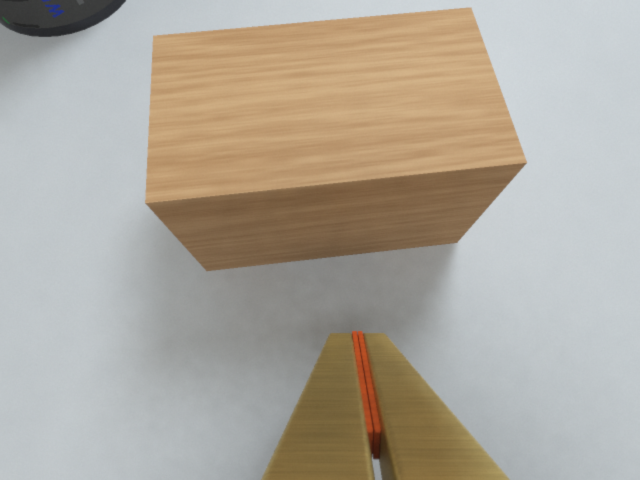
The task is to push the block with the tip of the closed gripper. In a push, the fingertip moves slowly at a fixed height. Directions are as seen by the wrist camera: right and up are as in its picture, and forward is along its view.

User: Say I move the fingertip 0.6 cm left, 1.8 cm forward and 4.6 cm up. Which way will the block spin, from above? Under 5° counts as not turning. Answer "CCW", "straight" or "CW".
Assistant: straight

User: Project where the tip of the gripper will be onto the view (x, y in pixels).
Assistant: (334, 188)

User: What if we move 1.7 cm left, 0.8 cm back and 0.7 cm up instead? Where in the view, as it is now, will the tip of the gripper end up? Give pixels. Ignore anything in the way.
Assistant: (295, 322)

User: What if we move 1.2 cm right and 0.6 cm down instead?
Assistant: (397, 363)

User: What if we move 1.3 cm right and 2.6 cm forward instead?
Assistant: (388, 321)
